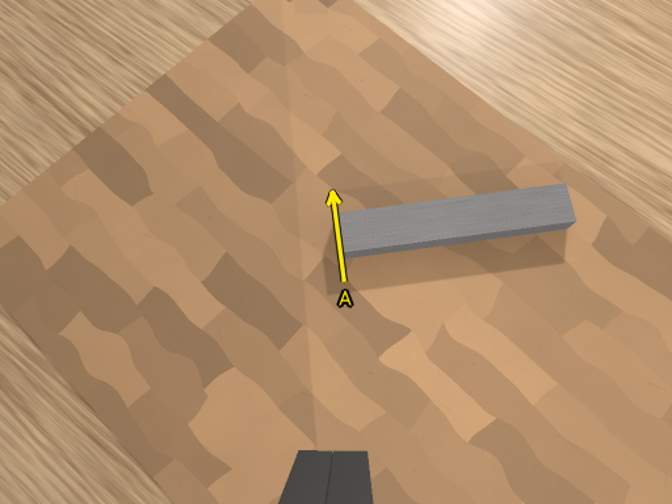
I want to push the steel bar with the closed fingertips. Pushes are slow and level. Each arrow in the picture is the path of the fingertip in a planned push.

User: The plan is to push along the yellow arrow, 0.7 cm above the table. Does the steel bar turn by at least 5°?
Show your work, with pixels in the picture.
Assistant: The push goes from (344, 280) to (332, 192).
In the picture, it goes mostly up.
The center of mass is at (451, 221).
The push's line passes left of the center of mass.
Pushing up, left of the center of mass, turns it clockwise.
Answer: Yes.
